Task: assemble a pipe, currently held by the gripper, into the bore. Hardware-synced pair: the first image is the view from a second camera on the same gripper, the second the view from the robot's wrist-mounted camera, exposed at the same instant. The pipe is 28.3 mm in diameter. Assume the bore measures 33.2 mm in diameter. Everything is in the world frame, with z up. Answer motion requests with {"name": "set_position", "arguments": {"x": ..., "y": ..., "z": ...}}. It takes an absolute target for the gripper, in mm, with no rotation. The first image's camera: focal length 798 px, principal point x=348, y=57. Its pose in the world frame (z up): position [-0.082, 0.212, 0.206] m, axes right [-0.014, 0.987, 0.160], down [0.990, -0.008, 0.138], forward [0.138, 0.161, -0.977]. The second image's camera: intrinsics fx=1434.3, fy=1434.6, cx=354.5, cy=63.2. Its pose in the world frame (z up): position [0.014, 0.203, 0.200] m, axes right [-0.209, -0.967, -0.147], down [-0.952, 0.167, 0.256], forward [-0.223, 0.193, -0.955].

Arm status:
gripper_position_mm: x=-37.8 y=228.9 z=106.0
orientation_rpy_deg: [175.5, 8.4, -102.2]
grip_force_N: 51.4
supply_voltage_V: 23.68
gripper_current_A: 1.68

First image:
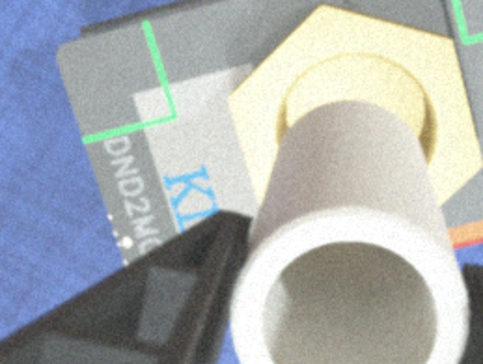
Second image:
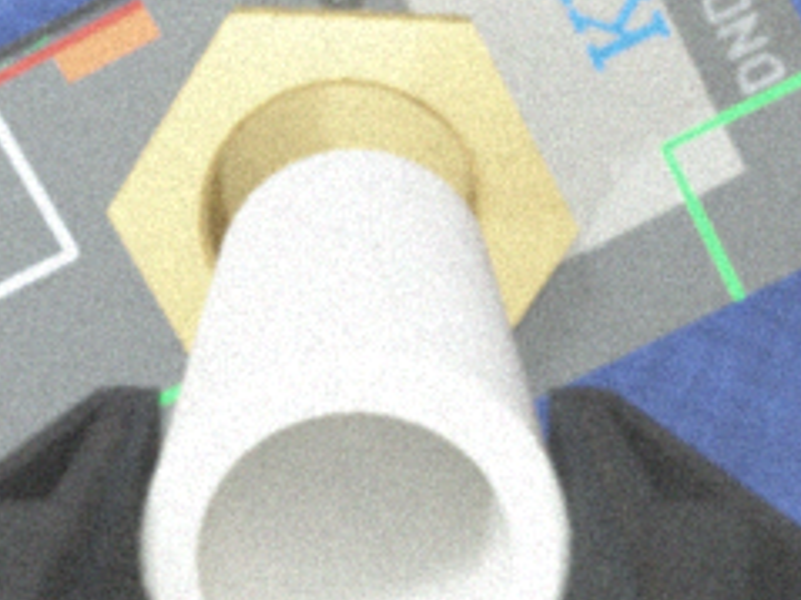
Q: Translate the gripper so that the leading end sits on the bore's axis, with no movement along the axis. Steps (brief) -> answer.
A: Now at x=-37.8 y=228.9 z=106.0
Move by x=-0.6 y=1.5 z=0.3
x: -37.8 - 0.6 = -38.4
y: 228.9 + 1.5 = 230.4
z: 106.0 + 0.3 = 106.3
=> {"name": "set_position", "arguments": {"x": -38.4, "y": 230.4, "z": 106.3}}
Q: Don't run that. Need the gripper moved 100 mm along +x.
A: {"name": "set_position", "arguments": {"x": 62.2, "y": 228.9, "z": 106.0}}
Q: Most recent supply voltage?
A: 23.68 V
